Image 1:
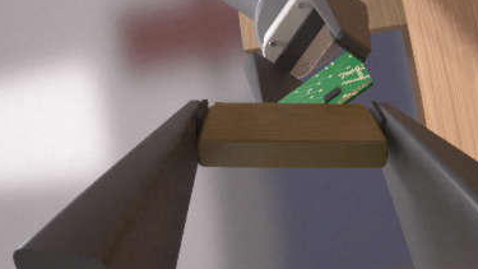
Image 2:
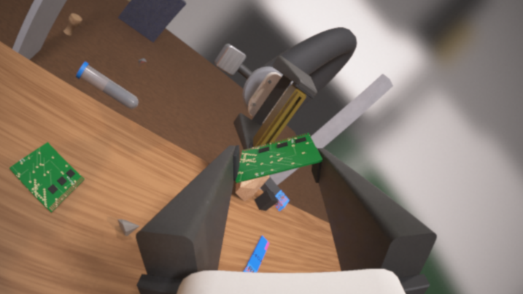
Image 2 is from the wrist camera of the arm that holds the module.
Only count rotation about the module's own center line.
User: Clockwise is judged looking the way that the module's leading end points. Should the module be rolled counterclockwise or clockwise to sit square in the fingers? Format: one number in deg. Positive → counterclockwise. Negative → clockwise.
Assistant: -17
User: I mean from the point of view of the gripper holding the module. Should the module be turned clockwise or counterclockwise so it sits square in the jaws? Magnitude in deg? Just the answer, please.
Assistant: Clockwise, 17 degrees
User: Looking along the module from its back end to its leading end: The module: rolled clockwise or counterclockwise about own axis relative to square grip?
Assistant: Counterclockwise
